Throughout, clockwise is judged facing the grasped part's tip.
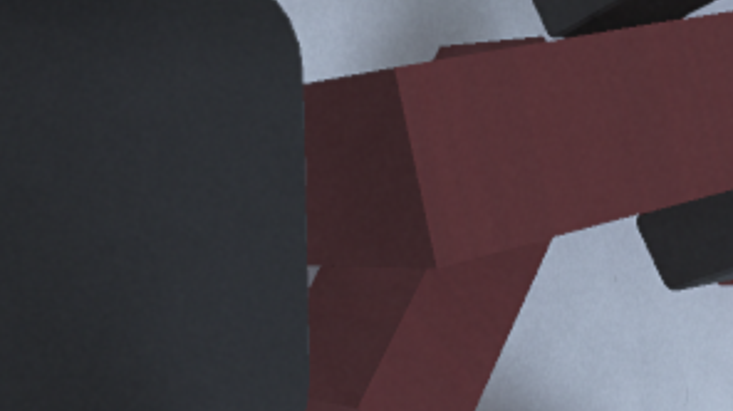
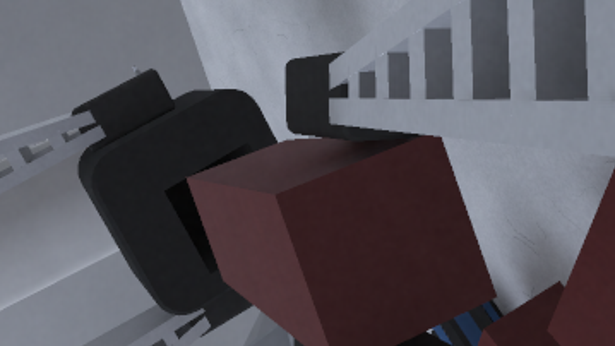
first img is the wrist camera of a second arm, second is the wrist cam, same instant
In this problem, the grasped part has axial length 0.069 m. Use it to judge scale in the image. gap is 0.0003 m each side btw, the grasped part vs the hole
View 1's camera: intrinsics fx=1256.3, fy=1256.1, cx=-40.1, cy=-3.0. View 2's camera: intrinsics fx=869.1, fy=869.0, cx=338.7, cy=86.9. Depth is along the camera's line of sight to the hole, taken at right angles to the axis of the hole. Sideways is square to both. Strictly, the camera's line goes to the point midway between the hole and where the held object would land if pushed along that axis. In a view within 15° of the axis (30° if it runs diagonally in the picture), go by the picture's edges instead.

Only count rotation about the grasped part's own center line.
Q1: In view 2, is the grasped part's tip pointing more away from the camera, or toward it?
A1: Away

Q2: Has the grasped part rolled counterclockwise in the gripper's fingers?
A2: No
